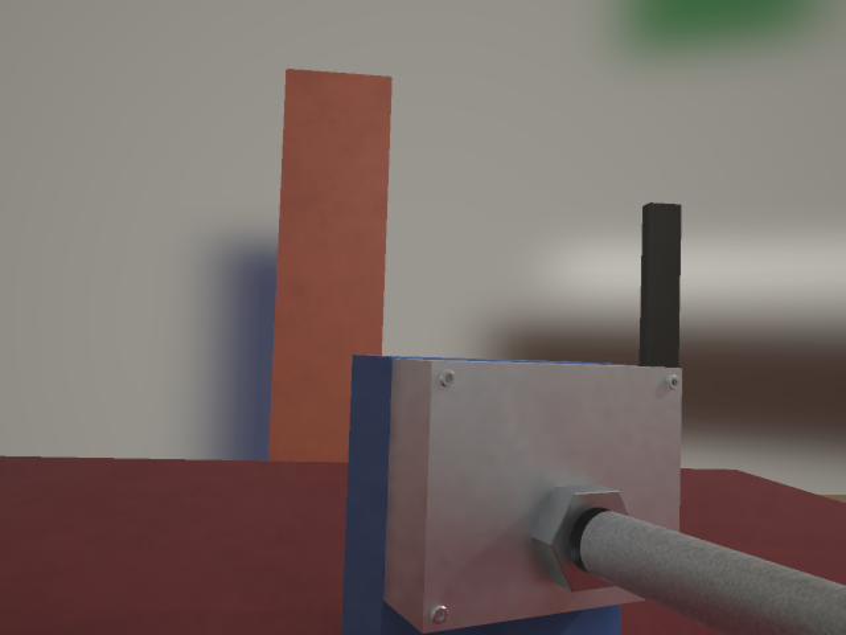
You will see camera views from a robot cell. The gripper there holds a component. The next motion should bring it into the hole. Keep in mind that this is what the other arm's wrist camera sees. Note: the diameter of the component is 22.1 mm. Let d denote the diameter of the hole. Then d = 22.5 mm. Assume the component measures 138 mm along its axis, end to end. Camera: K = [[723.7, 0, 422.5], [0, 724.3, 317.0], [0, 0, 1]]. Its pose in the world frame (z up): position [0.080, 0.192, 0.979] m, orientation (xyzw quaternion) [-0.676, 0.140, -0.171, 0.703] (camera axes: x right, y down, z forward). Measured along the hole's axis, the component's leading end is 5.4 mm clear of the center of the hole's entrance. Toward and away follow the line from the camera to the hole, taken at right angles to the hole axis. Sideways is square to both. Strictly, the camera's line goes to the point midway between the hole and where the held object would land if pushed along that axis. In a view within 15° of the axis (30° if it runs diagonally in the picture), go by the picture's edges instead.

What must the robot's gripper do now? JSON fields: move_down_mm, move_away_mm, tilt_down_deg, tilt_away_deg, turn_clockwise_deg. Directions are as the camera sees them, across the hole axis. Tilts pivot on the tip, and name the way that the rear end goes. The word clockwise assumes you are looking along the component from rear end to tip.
{"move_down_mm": 0.0, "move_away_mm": 0.0, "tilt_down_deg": 0, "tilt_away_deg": 0, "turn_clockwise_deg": 0}

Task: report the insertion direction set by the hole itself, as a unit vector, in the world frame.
[0.00, 1.00, 0.00]

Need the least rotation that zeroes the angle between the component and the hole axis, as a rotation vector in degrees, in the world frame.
[0, 0, 0]

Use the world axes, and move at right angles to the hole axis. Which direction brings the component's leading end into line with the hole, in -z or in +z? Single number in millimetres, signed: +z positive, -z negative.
0
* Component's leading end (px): (606, 544)
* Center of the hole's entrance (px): (596, 540)
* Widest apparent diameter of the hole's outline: 68 px
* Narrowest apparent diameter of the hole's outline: 52 px
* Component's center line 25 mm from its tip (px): (661, 565)
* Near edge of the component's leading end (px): (582, 535)
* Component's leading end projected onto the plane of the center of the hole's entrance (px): (596, 540)
